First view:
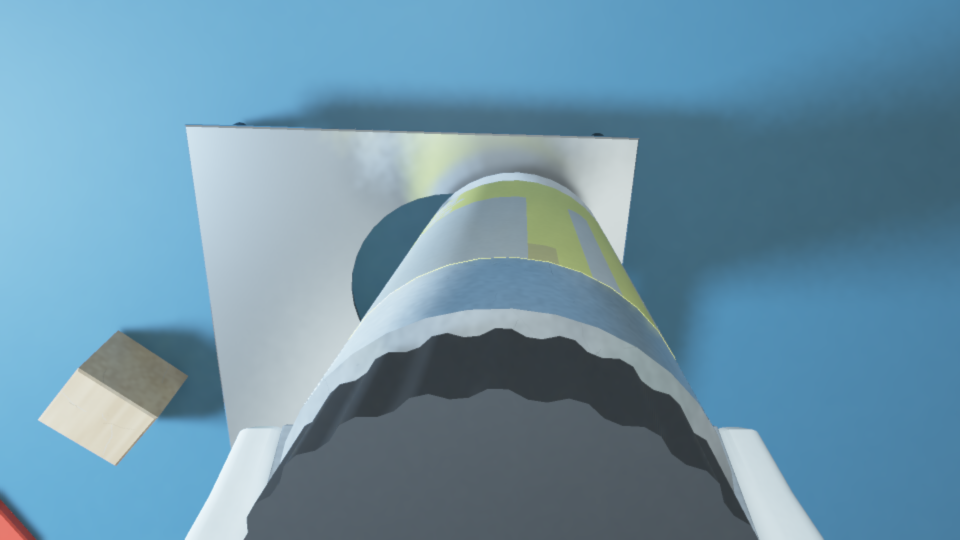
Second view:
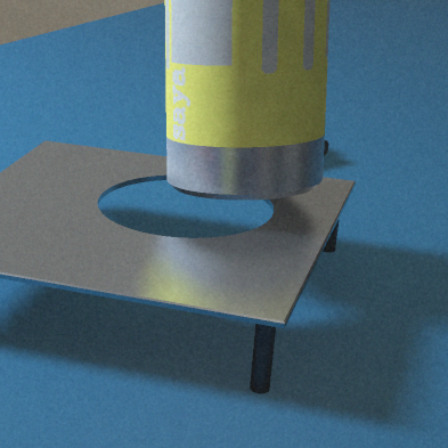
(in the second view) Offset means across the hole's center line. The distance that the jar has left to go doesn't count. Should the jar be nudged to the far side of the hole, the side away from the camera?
No

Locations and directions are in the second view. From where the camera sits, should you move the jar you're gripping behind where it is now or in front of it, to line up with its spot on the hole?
In front

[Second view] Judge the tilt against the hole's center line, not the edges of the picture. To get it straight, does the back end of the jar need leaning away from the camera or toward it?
Toward the camera

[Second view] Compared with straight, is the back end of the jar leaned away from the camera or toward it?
Away from the camera

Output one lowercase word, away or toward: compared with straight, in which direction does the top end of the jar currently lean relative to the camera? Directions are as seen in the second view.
away

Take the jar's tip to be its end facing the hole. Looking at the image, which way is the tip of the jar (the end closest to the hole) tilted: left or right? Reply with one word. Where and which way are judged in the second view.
right

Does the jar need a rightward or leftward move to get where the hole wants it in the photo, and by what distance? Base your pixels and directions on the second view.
Leftward, 17.2 mm

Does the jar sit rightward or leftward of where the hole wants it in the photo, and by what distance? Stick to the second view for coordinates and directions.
Rightward, 17.2 mm

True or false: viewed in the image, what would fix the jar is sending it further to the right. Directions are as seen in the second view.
False
